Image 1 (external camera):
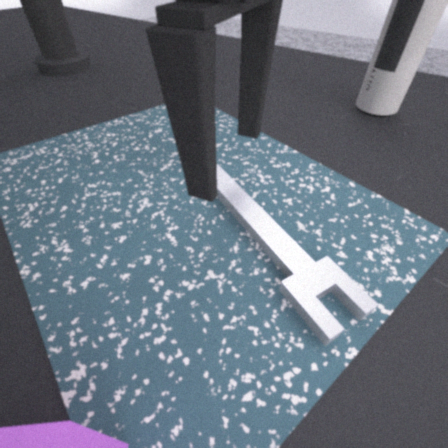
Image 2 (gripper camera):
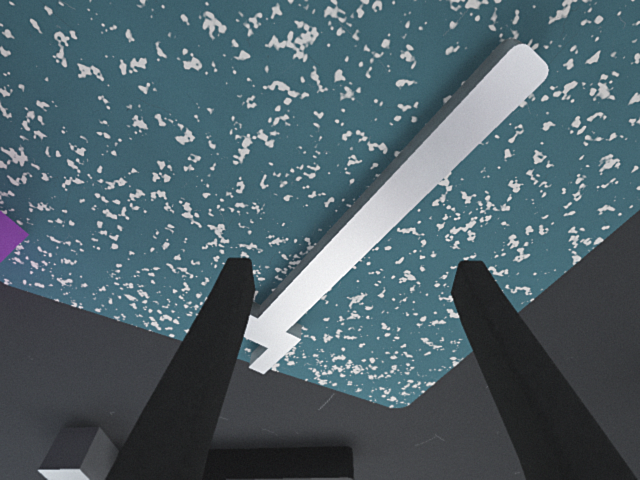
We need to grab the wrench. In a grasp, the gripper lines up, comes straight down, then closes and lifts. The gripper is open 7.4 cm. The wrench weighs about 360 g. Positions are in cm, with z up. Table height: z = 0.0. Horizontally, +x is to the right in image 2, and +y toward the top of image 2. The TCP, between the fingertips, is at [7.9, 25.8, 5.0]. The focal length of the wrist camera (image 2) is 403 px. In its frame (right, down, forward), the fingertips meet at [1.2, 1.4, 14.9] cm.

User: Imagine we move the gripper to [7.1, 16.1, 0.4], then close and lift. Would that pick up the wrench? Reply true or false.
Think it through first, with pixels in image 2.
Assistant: Open fingertips: [267, 344] and [389, 346]
Their height above the table: 0.4 cm
Way in: a finger hits the wrench at [254, 361].
Answer: false

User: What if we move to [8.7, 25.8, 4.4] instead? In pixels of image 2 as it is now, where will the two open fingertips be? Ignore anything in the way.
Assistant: [277, 266] and [472, 268]

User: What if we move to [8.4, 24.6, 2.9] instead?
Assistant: [274, 264] and [447, 266]

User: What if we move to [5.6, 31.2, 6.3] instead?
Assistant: [140, 156] and [420, 158]

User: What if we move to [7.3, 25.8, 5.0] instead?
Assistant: [237, 275] and [437, 278]
